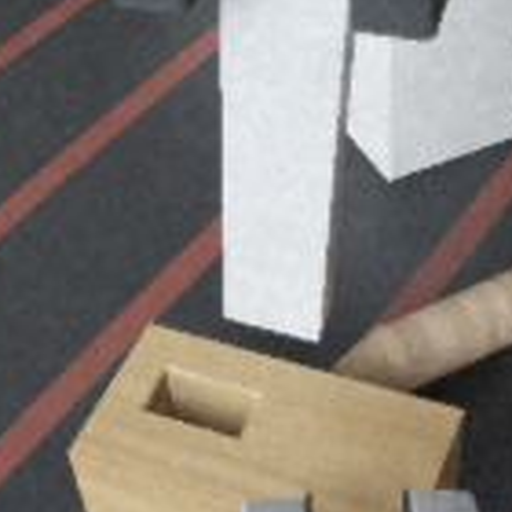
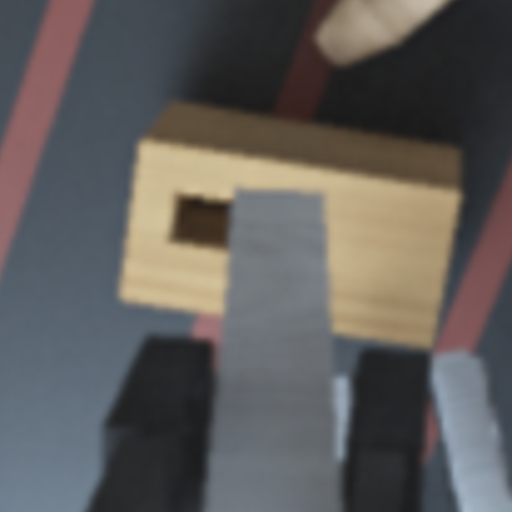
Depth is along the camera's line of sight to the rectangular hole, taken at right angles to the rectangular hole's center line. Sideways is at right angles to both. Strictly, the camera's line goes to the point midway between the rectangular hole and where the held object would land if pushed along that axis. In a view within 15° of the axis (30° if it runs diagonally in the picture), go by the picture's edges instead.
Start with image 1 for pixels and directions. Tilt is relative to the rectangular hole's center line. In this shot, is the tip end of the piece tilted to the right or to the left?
It's tilted to the left.
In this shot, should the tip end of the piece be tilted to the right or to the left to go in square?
It should be tilted to the right.
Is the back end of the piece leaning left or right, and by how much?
Right, 4°
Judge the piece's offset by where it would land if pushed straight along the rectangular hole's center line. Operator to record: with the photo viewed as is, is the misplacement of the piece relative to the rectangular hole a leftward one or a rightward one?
Rightward
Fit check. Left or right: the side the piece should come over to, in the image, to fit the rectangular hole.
Left
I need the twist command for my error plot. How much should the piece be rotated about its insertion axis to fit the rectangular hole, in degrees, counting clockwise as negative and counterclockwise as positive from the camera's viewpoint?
-5°
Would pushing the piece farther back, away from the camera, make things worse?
Yes
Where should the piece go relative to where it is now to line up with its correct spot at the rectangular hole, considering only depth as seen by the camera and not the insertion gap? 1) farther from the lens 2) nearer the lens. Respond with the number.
2
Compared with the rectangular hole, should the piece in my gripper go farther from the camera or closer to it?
It should go closer to the camera.
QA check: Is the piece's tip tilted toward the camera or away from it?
The tip is tilted 7° away from the camera.
